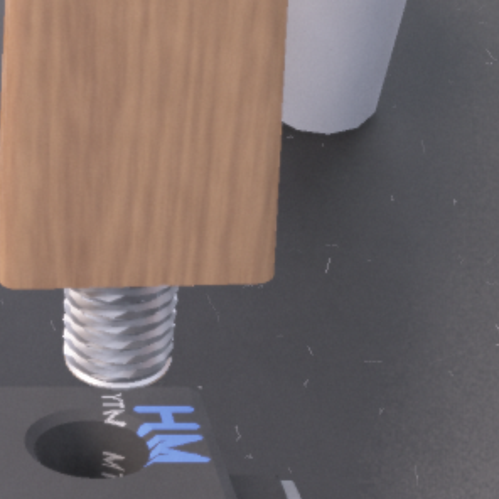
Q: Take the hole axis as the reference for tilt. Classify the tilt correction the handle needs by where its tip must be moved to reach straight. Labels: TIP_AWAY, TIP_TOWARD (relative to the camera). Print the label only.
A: TIP_TOWARD
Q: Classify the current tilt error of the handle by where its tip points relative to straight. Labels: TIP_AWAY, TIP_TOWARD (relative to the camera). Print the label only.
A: TIP_AWAY
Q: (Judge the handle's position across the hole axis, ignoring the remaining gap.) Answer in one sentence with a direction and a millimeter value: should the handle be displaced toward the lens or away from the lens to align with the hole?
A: It should be displaced 5.2 mm toward the lens.
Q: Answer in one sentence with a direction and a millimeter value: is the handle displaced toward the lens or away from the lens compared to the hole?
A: It is displaced 5.2 mm away from the lens.
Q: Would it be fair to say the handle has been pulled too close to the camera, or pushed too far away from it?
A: pushed
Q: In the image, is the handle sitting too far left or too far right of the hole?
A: Right
